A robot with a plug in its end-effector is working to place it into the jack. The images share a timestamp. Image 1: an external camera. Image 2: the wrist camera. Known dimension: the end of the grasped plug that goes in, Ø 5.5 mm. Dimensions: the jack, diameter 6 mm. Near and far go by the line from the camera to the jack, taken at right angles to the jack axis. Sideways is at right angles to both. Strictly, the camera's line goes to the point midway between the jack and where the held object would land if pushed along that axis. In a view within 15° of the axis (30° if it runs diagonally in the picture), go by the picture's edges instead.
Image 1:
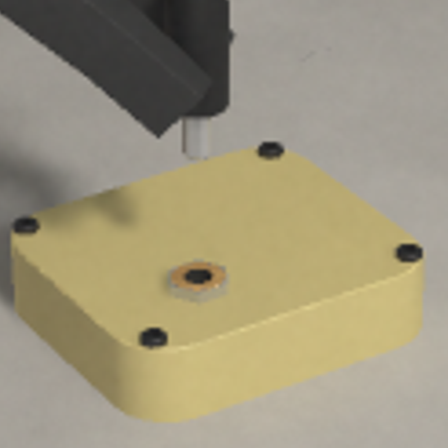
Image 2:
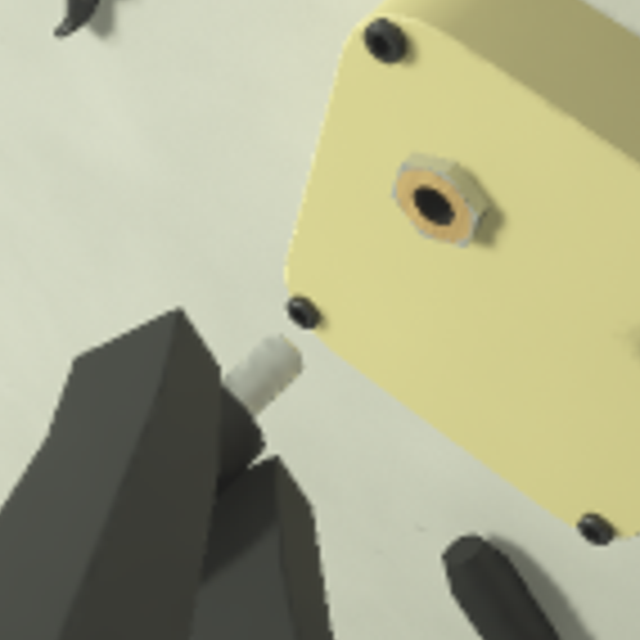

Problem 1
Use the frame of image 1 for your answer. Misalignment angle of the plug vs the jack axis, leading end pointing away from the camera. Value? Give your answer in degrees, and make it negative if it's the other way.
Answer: 1

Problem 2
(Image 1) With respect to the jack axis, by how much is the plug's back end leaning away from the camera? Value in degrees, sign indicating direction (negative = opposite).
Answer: -1

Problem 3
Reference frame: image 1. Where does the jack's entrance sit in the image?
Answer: x=198, y=276

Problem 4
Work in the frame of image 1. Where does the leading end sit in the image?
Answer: x=197, y=155

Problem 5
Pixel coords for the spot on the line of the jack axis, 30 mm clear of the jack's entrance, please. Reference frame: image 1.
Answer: x=194, y=140

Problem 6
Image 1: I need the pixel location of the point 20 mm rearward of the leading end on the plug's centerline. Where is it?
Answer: x=197, y=61

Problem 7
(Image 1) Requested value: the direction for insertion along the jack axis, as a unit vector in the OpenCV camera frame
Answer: [0.04, 0.83, 0.55]

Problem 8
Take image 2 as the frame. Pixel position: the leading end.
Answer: x=288, y=349

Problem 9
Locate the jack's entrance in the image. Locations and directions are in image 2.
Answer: x=433, y=205

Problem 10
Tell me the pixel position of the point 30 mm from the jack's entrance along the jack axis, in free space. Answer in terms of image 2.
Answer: x=276, y=369

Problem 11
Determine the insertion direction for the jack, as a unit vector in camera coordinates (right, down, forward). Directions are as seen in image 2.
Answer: [0.64, -0.53, 0.56]

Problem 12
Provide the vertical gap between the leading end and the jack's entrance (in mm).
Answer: 27.1

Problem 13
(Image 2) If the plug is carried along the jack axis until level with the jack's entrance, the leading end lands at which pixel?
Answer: x=429, y=203

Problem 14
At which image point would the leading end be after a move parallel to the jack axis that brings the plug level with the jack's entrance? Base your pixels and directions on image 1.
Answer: x=200, y=277
